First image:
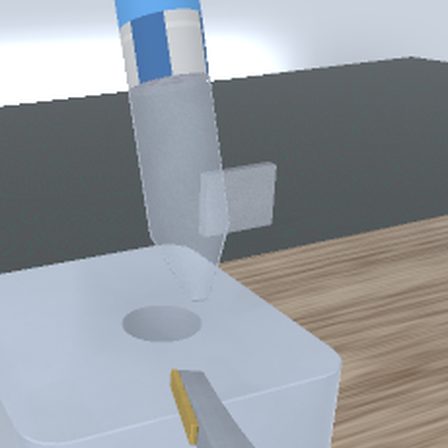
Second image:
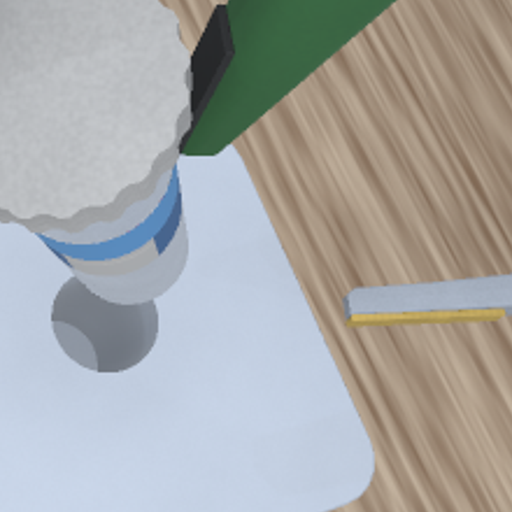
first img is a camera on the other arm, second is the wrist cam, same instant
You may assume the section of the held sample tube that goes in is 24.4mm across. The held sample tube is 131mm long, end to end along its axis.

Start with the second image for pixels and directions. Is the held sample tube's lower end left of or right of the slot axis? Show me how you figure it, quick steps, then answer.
Tip at x=136, y=263, slot at x=105, y=319
Gap along the axis ≈ 10.0 mm
Pushed straight in, it lands at x=124, y=274
Its miss has a component of 22.0 px right
Scale that way ≈ 4.1 px/mm
Offset = 22.0 / 4.1 = 5.4 mm
So: right
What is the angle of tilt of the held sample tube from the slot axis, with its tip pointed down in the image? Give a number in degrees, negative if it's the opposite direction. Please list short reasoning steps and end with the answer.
Tip at x=136, y=263
50 mm back along its center line: x=116, y=222
If it were straight, that would be at x=214, y=188
The difference has a component of 28.9 px down in the image
At about 5.11 px/mm, that's 28.9 / 5.11 = 5.7 mm
Its back end leans asin(5.7 / 50) = 7° that way, so its tip points up in the image
So: -7
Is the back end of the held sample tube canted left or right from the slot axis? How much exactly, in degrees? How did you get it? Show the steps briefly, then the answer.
Tip at x=136, y=263
50 mm back along its center line: x=116, y=222
If it were straight, that would be at x=214, y=188
The difference has a component of 93.9 px left
At about 5.31 px/mm, that's 93.9 / 5.31 = 17.7 mm
Its back end leans asin(17.7 / 50) = 21° that way, so its tip points right
So: left, 21°
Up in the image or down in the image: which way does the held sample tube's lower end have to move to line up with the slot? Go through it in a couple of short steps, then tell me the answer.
Tip at x=136, y=263, slot at x=105, y=319
Gap along the axis ≈ 10.0 mm
Pushed straight in, it lands at x=124, y=274
Its miss has a component of 44.9 px up in the image
Scale that way ≈ 4.02 px/mm
Offset = 44.9 / 4.02 = 11.2 mm
So: down
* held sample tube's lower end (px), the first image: x=199, y=300
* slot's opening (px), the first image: x=161, y=322
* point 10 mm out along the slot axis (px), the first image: x=161, y=294
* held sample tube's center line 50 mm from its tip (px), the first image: x=176, y=136
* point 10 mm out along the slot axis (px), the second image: x=116, y=309
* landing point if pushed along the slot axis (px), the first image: x=198, y=328
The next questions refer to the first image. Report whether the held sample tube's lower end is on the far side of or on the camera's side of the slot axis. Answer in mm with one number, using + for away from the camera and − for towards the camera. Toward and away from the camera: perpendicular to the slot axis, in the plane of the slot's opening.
-3.8
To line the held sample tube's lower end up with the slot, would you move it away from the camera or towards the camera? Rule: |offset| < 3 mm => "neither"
away
